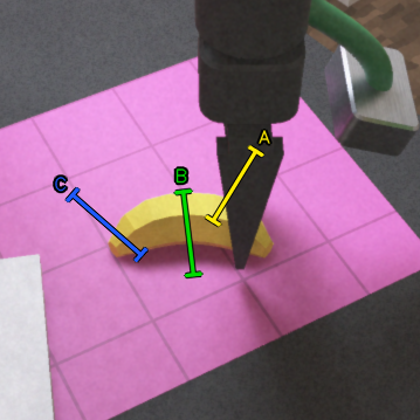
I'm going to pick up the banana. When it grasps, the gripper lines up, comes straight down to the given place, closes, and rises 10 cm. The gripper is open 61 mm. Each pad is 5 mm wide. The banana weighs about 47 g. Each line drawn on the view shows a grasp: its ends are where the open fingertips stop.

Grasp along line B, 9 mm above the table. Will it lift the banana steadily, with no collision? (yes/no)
yes
